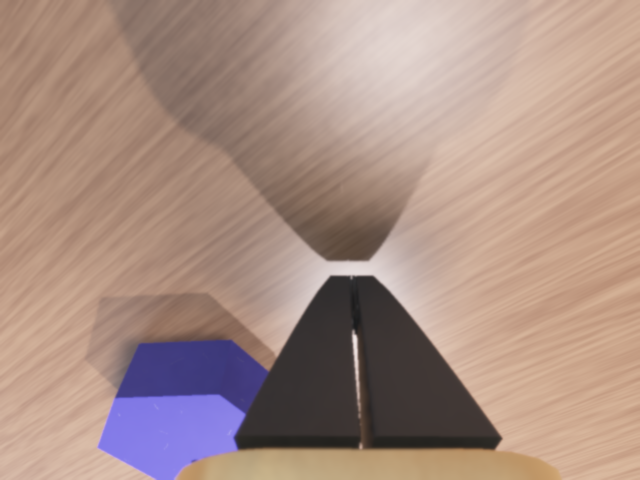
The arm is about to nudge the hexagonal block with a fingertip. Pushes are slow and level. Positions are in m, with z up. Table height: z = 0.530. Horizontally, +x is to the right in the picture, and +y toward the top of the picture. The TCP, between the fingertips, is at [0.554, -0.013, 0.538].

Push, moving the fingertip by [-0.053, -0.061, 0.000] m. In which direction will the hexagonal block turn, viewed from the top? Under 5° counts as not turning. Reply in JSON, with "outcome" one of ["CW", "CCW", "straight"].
{"outcome": "straight"}

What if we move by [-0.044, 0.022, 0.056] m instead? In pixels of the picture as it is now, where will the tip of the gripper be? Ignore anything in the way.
[181, 371]

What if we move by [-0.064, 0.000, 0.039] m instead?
[144, 368]

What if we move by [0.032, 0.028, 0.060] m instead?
[515, 369]

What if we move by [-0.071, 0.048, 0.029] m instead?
[82, 216]

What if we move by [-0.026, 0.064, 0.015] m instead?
[262, 134]
